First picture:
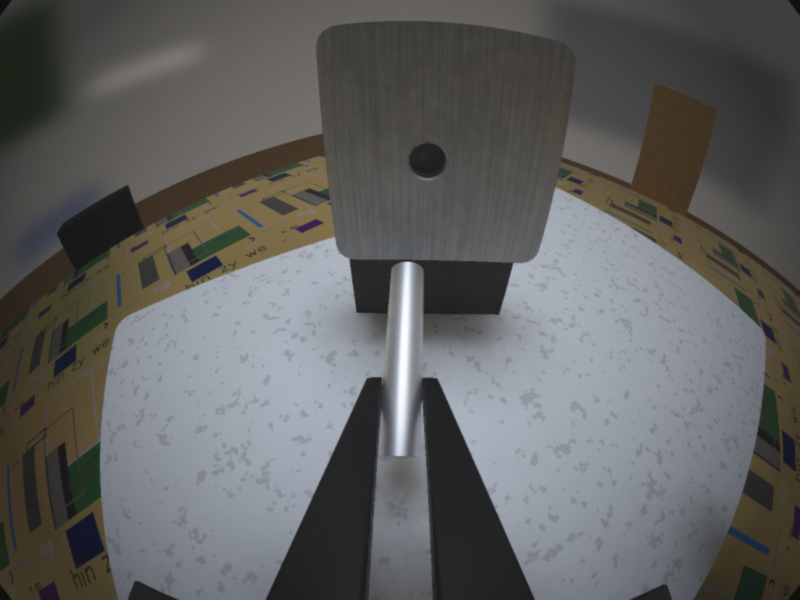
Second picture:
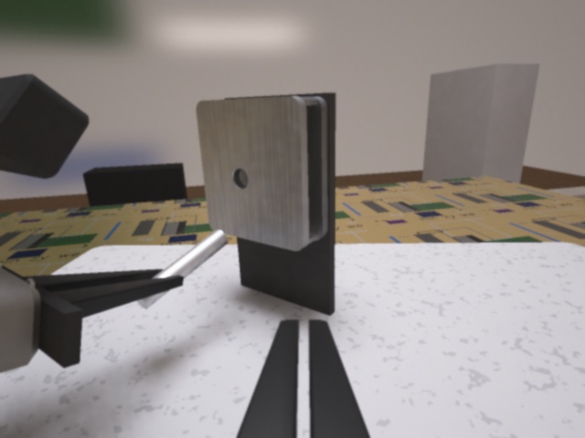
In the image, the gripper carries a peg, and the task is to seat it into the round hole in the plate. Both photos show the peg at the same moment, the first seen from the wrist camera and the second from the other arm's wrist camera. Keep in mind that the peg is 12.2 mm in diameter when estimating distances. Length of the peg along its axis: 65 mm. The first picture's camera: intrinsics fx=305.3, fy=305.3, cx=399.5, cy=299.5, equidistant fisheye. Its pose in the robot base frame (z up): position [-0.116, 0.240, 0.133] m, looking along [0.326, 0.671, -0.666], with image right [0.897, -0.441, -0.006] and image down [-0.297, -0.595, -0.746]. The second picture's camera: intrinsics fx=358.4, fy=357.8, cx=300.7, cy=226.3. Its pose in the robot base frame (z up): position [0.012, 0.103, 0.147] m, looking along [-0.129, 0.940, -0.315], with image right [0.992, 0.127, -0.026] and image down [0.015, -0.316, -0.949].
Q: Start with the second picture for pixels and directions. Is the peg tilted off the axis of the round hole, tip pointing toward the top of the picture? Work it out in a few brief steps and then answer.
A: Tip at [221, 237]
50 mm back along its center line: [161, 283]
If it were straight, that would be at [155, 263]
The difference has a component of 22.7 px toward the bottom of the picture
At about 1.72 px/mm, that's 22.7 / 1.72 = 13.2 mm
Its rear end leans asin(13.2 / 50) = 15° that way, so its tip points toward the top of the picture
So: Yes
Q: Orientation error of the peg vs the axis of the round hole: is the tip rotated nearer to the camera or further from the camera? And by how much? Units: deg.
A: Nearer, 7°
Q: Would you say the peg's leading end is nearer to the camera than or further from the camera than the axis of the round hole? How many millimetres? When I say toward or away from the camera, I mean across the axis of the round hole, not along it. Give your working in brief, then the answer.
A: The second picture: tip at [221, 237], round hole at [239, 178]
The first picture: tip at [407, 271], round hole at [427, 161]
Let g be the gap along the axis, d the offset away from the second picture's camera, and s the offset downward in the second picture
s ≈ 33.5 mm
In the second picture it looks 21.9 mm out along the axis: 0.72 g + 0.69 d - 0.07 s = 21.9
In the first picture it looks -14.7 mm across the axis (right is positive): -0.99 d + 0.13 s = -14.7
Solving: g = 15.2 mm, d = 19.2 mm
So: Further, 19.2 mm
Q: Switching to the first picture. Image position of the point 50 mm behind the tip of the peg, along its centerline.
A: [401, 406]
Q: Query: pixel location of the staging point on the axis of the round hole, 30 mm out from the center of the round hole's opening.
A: [433, 191]
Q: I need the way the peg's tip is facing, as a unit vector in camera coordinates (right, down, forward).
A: [0.05, -0.85, 0.52]
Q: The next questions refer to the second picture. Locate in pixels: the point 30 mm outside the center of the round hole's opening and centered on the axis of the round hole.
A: [204, 187]
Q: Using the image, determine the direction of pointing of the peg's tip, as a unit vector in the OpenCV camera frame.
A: [0.56, -0.53, 0.63]
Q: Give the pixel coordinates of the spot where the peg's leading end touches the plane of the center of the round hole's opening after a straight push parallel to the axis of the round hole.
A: [237, 230]
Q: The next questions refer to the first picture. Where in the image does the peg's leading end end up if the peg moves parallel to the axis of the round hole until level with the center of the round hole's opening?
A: [407, 250]
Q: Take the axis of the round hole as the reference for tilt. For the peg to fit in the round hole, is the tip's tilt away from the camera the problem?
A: No
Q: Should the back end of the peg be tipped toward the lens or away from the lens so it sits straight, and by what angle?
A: Toward the lens, 17°
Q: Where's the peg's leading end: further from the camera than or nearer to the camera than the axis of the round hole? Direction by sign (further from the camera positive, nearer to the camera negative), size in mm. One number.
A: 37.5
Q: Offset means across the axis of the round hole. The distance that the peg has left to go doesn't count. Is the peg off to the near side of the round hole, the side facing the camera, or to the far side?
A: far
